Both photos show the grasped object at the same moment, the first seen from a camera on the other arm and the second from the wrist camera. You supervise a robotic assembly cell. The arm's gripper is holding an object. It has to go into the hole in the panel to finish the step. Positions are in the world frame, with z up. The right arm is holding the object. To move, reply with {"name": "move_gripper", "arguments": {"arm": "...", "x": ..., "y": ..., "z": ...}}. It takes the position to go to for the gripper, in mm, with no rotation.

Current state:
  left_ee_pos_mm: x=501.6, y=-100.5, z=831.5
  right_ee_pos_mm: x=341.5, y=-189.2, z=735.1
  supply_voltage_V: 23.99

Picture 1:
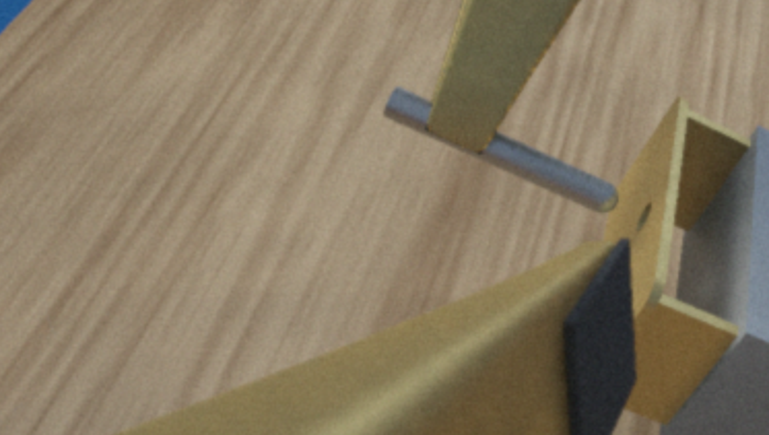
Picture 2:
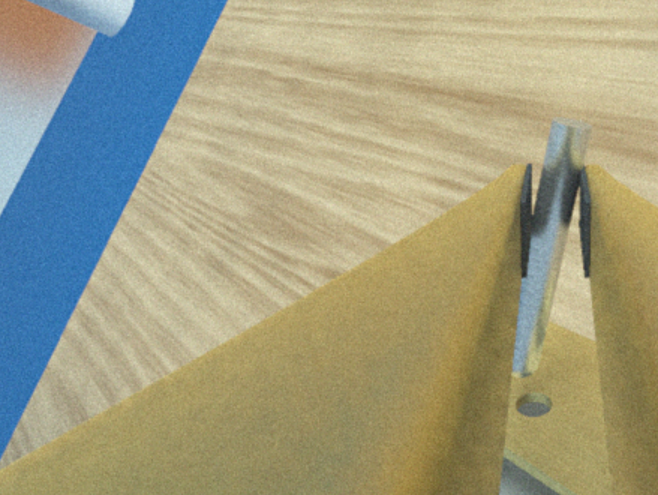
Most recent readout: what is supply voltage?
23.99 V
